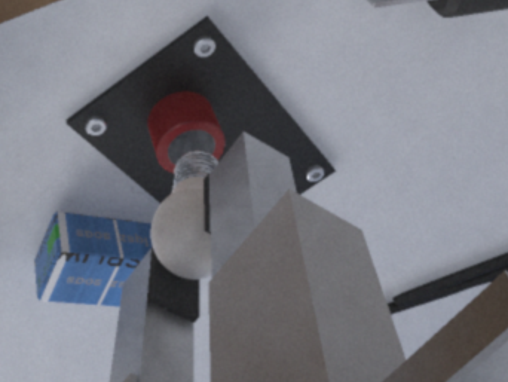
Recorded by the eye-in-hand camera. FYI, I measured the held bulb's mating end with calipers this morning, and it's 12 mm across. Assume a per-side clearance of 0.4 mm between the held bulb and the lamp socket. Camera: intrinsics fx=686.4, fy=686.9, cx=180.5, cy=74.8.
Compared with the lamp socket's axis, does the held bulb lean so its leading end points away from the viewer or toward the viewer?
away

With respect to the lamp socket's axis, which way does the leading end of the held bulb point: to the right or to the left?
right
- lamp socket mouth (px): [191, 149]
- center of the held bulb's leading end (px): [198, 169]
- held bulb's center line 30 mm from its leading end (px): [195, 248]
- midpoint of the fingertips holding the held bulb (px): [201, 220]
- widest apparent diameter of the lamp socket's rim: 49 px
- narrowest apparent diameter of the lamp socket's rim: 36 px
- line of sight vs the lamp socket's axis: 43 degrees
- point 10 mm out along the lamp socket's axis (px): [201, 174]
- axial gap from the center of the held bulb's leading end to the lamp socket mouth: 7.8 mm
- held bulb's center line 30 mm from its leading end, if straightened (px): [231, 261]
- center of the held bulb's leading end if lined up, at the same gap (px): [198, 168]
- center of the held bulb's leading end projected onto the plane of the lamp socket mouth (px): [190, 149]
